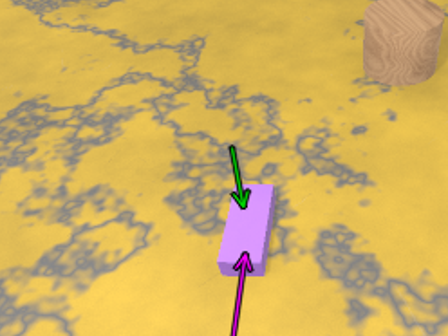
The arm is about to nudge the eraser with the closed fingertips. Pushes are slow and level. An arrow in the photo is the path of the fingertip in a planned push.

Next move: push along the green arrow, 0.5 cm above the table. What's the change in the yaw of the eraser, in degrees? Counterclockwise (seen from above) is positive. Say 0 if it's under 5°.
0
